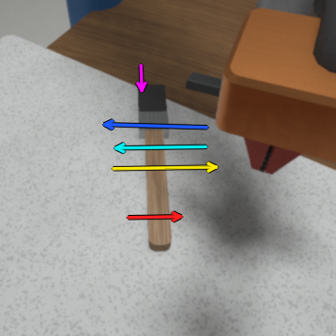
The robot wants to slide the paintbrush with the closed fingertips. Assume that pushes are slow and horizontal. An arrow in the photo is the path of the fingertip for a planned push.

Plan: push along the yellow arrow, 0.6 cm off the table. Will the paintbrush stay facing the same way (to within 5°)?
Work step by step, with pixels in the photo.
The push goes from [113, 168] to [215, 167].
In the photo, it goes mostly right.
The center of mass is at [154, 144].
The push's line passes below the center of mass.
Pushing right, below the center of mass, turns it counterclockwise.
Answer: No.
